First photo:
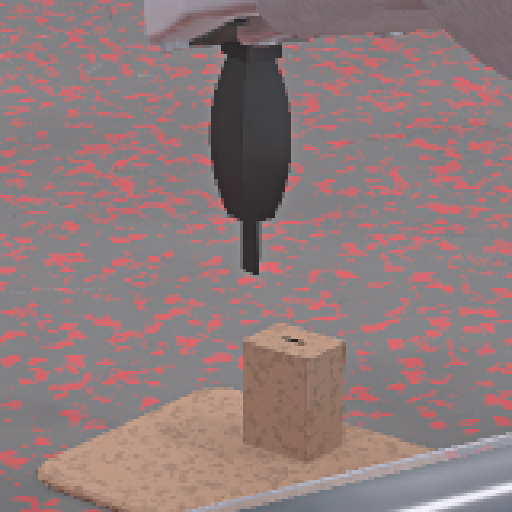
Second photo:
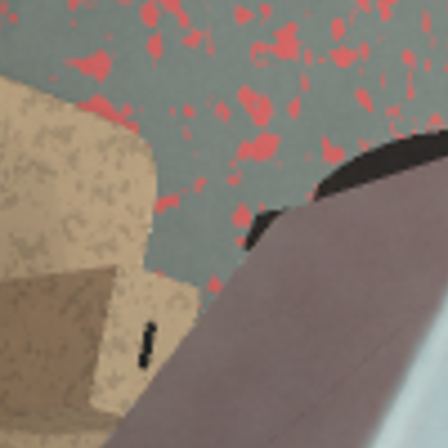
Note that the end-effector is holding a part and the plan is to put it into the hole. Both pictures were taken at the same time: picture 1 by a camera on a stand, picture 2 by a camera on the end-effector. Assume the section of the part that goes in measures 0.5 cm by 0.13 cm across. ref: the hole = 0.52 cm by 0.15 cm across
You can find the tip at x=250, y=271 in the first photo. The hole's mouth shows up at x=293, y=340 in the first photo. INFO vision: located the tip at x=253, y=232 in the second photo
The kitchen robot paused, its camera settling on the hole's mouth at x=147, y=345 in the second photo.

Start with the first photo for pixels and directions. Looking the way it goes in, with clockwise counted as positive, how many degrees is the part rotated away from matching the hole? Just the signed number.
+17
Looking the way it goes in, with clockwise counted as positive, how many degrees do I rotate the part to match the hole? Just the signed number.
-17
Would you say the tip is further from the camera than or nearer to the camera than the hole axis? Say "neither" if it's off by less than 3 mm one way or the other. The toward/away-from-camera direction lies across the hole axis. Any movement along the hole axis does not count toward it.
Further
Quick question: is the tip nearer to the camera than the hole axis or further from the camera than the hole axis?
Further
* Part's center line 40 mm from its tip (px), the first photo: x=251, y=62
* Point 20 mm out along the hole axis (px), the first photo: x=294, y=236
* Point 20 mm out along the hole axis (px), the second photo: x=286, y=330
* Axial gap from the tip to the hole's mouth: 10.0 mm
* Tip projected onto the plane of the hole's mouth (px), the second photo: x=187, y=242
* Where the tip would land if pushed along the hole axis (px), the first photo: x=250, y=321
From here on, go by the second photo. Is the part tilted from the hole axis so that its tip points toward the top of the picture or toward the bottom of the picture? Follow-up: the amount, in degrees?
Can't tell exactly from this view: somewhere between 8° up and 22° down. I'd look again from closer, or from another side.
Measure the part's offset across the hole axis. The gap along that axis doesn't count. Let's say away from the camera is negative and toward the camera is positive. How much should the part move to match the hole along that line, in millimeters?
+6.7 mm
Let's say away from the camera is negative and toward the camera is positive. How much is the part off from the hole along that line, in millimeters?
-6.7 mm
